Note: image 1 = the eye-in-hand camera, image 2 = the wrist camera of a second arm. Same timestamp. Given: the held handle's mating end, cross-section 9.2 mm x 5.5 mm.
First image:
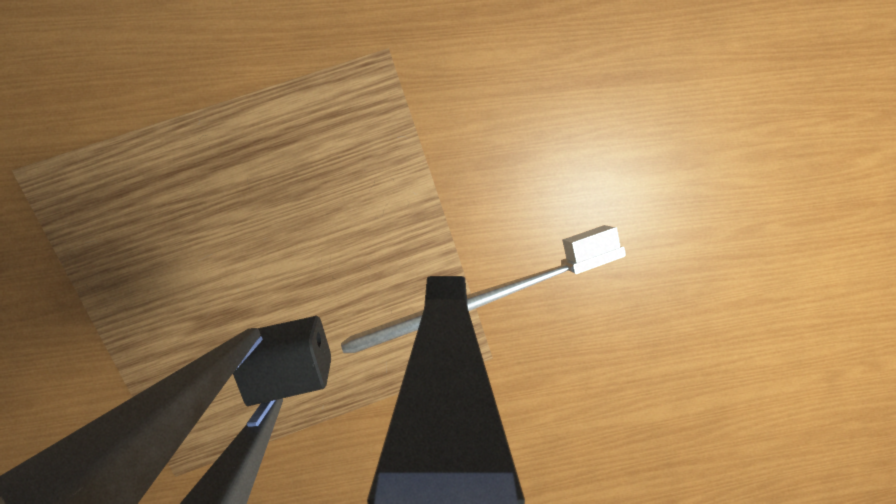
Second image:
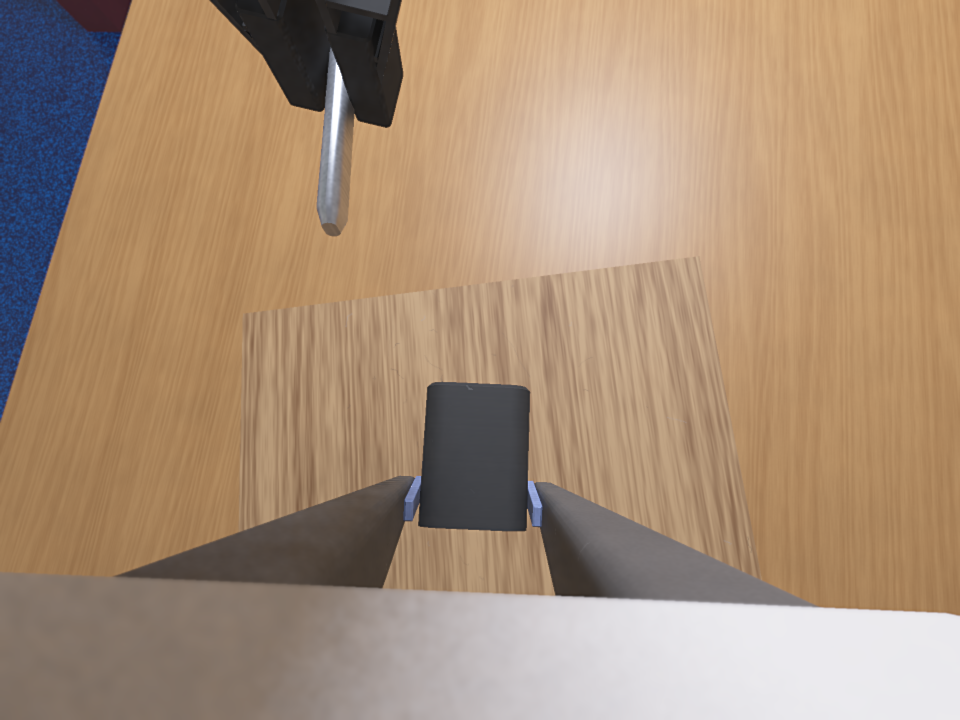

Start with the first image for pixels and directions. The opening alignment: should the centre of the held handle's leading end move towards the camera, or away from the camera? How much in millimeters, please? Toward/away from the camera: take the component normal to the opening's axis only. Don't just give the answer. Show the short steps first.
The first image: leading end at (342, 348), opening at (318, 339)
The second image: leading end at (331, 229), opening at (456, 390)
Let g be the gap along the axis, d the offset away from the first image's camera, and s the offset downward in the first image
s ≈ 6.1 mm
In the first image it looks 8.1 mm out along the axis: 0.97 g + 0.23 d = 8.1
In the second image it looks -29.0 mm across the axis (right is positive): 0.5 d + 0.87 s = -29.0
Solving: g = 24.6 mm, d = -68.6 mm
=> away, 68.6 mm

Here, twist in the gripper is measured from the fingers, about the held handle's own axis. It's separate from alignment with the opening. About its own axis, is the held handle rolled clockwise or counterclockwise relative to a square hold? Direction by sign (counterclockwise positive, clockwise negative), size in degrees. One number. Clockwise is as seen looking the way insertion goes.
-12

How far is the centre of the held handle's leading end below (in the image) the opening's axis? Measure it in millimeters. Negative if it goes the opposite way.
6.1

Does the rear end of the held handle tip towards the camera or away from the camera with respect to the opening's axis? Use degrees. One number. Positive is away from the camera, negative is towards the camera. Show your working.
If it were straight, the held handle would be seen about 79° from end-on
It's seen about 85° from end-on
Its rear end leans 85 - 79 = 6° away from the camera, so its leading end points towards the camera
=> 6

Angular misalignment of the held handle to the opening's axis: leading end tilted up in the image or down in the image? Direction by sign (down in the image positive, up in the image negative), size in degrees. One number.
7
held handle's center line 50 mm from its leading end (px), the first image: (461, 305)
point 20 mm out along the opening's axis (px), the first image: (355, 331)
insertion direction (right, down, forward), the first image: [-0.98, 0.21, -0.07]
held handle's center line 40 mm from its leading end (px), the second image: (341, 87)
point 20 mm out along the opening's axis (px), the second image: (459, 329)
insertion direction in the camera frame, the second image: [-0.04, 0.97, -0.22]
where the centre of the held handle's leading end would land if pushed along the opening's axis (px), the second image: (319, 338)
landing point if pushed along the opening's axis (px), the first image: (279, 362)
